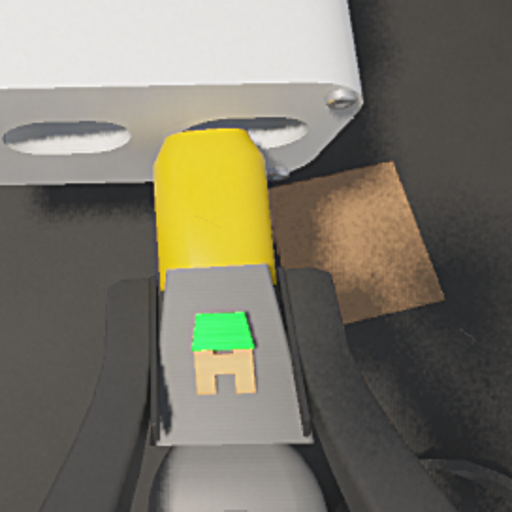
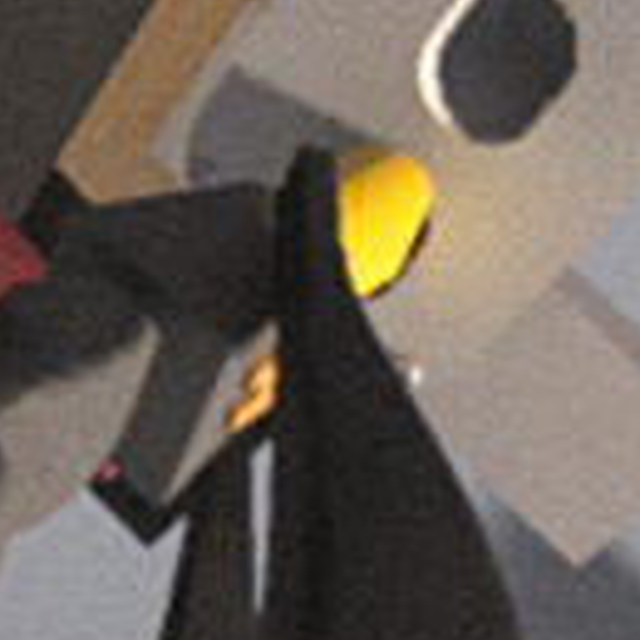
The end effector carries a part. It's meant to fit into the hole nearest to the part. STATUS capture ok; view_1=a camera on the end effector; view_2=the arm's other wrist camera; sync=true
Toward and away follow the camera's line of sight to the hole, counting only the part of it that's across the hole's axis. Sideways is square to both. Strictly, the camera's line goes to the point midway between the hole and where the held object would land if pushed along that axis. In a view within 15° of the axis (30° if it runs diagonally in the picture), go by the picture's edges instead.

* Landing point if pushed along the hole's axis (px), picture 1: (205, 133)
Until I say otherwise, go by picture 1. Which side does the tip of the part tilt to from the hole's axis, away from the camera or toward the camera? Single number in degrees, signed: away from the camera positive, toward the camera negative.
-5
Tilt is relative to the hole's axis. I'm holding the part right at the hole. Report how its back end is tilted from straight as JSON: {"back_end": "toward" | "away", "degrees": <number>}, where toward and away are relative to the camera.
{"back_end": "away", "degrees": 5}
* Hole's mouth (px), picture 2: (360, 229)
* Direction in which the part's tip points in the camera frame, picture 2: [0.60, -0.20, 0.78]
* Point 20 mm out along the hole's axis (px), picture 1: (255, 242)
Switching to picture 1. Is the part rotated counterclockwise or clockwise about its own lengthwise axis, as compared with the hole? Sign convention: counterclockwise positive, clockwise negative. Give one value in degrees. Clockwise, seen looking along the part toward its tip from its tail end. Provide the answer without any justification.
12
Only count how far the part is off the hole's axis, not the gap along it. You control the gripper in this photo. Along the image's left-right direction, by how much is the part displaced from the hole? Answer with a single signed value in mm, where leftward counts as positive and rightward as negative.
+6.6 mm
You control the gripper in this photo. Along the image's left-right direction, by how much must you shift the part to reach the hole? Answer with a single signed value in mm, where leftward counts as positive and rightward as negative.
-6.6 mm
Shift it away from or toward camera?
Away
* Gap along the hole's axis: 0.6 mm
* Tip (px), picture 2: (390, 202)
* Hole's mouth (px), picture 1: (243, 134)
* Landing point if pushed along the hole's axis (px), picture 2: (392, 200)
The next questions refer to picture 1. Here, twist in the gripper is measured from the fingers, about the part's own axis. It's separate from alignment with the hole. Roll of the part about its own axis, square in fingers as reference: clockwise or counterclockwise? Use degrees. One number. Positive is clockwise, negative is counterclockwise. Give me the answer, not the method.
0
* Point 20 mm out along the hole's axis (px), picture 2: (278, 294)
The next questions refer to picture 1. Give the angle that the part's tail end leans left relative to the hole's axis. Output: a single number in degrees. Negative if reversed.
1
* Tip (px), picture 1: (206, 137)
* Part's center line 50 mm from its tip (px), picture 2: (123, 357)
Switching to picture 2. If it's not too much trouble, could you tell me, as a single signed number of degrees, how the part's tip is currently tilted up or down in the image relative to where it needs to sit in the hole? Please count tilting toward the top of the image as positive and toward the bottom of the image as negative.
-5°
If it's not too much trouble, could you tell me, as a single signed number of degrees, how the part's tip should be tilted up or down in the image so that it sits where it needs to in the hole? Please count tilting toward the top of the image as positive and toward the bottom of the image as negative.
+5°
